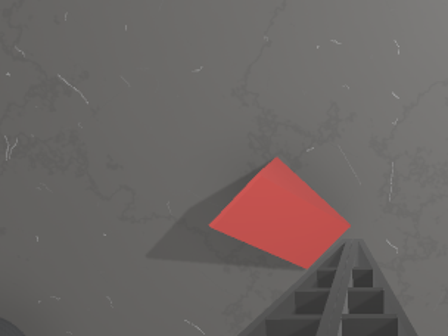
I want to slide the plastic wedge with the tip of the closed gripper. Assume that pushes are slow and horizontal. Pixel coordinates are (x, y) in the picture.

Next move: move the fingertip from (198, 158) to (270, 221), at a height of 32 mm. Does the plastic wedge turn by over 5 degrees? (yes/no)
no
